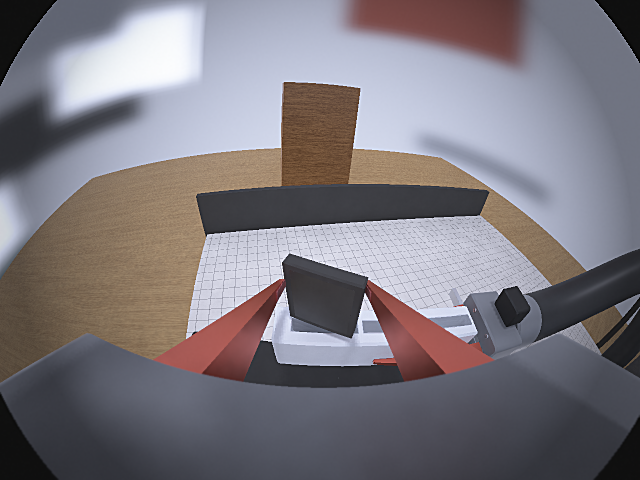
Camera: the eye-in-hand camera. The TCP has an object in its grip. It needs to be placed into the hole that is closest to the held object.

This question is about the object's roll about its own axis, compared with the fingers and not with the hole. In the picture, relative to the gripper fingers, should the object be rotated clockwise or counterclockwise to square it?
It should be rotated counterclockwise.
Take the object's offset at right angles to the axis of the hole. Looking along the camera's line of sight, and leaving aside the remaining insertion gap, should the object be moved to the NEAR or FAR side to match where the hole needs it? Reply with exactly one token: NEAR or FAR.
FAR
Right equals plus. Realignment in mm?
2 mm
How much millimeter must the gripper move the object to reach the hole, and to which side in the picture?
2 mm to the right
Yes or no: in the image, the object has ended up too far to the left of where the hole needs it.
Yes
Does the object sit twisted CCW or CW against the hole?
It sits twisted 23° CW.
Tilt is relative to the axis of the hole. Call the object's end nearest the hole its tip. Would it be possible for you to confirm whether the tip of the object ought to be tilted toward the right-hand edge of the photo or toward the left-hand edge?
It ought to be tilted toward the left-hand edge.
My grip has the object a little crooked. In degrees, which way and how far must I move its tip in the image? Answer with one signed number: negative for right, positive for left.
3°
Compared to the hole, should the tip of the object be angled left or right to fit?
Left.
